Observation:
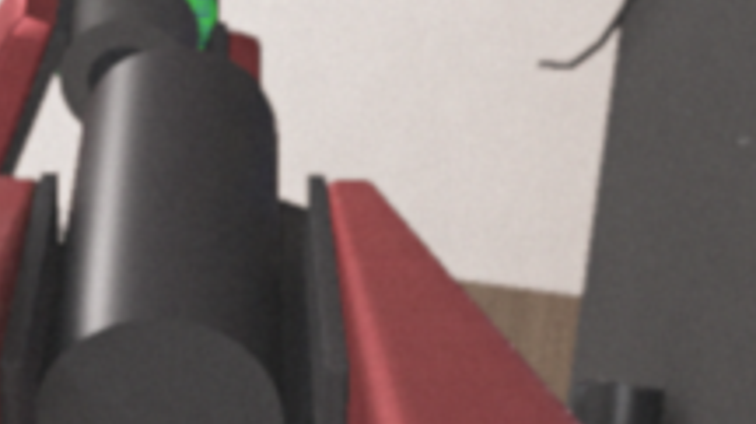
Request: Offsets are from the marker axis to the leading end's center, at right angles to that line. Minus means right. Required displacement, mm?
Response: 5.2 mm
